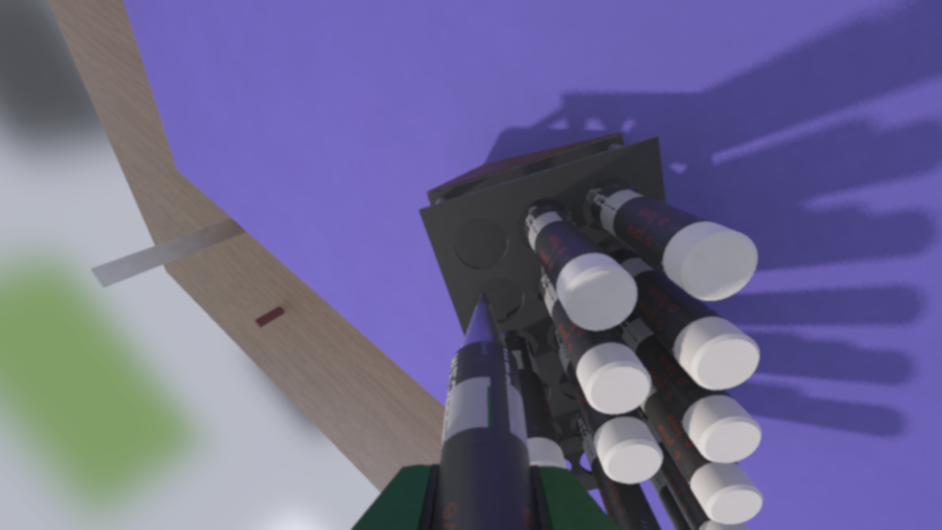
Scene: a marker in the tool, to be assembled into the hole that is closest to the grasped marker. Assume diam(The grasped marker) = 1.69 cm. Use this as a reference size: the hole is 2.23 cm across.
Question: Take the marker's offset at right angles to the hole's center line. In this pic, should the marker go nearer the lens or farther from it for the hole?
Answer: Nearer
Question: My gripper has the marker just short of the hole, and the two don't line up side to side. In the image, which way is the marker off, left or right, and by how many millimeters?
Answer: Left, 0.8 mm
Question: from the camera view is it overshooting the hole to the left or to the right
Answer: to the left
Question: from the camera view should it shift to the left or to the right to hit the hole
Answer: to the right
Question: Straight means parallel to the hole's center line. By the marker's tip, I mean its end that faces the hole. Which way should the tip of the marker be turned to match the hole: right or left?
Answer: Left
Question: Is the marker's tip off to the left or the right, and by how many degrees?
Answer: The right, 2°
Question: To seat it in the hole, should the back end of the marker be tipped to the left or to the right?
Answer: right
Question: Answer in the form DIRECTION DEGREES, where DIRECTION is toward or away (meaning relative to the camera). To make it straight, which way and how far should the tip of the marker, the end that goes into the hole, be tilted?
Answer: away 6
